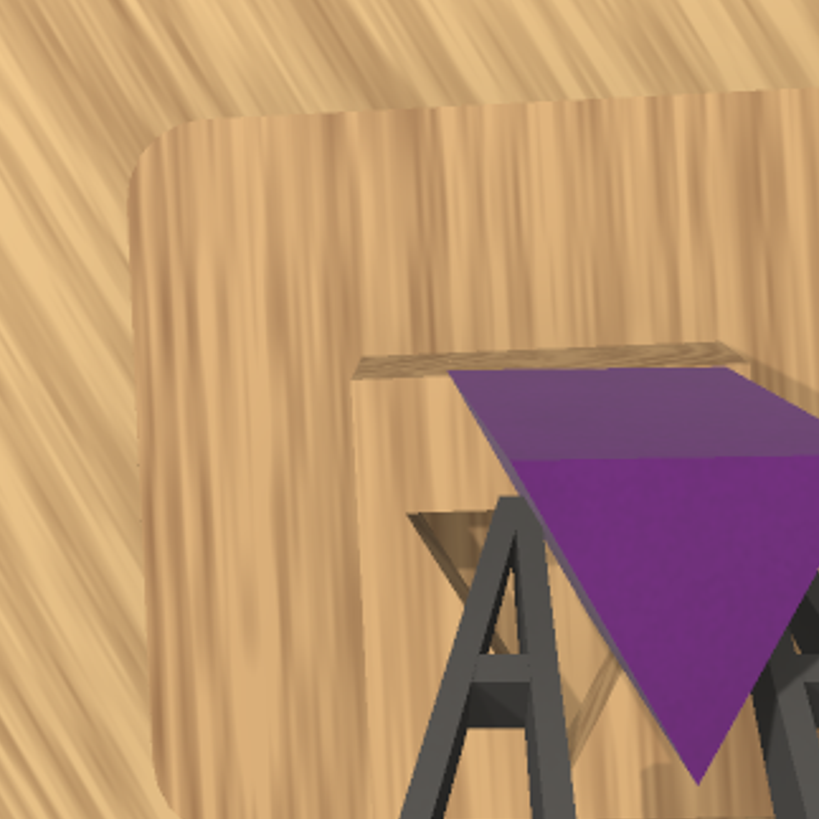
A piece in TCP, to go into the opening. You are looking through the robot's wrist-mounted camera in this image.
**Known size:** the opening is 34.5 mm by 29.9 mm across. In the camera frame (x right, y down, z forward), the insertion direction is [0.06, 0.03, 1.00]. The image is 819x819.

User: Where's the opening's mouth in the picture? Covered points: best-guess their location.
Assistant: (561, 595)

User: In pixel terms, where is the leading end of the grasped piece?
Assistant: (587, 450)

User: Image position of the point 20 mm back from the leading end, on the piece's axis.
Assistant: (636, 502)

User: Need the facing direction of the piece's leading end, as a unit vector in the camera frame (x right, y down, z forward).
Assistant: [-0.07, 0.00, 1.00]

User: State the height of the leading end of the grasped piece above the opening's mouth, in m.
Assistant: 0.0236

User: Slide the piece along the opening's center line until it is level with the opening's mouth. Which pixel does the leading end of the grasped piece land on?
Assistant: (570, 408)

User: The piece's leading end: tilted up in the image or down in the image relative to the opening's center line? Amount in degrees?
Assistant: 1.2° up

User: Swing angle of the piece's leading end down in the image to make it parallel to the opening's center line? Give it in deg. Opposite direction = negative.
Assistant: 1.2

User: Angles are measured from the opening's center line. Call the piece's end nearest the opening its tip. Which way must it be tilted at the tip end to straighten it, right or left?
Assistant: right

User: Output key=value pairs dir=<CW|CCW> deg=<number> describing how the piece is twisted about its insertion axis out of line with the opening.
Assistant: dir=CW deg=2.9

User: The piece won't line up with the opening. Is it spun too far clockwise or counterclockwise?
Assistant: It's spun 2.9° too far clockwise.

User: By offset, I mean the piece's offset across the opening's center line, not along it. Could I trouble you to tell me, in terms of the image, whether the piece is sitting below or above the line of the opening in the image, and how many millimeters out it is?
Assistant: Above, 21.2 mm

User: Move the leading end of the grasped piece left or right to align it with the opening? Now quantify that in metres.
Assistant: 0.0011 m left

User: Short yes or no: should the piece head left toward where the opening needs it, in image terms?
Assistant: Yes

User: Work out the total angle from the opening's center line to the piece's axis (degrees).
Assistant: 7.4
